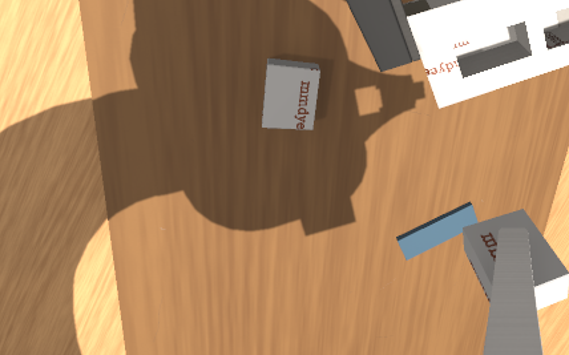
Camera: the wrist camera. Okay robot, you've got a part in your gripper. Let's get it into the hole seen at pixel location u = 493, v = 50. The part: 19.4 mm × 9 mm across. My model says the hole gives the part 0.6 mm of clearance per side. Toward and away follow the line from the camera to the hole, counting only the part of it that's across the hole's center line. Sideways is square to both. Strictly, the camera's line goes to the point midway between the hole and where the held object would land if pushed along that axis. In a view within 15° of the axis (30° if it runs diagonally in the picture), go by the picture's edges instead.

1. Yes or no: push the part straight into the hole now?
No. Swing the part's tail end 7° left and 5° to the near side, pivoting on its leading end. Twist it 12° counterclockwise, as seen from its tail end. Shift the part 2.27 cm right and 4.68 cm to the near side. Then slide it straight in.

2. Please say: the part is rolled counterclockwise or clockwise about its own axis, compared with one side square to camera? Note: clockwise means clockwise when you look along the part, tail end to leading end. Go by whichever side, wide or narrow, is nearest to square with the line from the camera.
Clockwise
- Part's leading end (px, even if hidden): [493, 228]
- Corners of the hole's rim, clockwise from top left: [452, 44], [525, 21], [532, 55], [462, 78]
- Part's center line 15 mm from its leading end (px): [514, 263]
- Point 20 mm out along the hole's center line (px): [514, 76]
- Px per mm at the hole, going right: 3.7
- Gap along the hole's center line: 1.16 cm
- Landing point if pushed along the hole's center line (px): [484, 204]
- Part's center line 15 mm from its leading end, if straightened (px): [506, 264]
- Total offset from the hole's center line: 5.20 cm
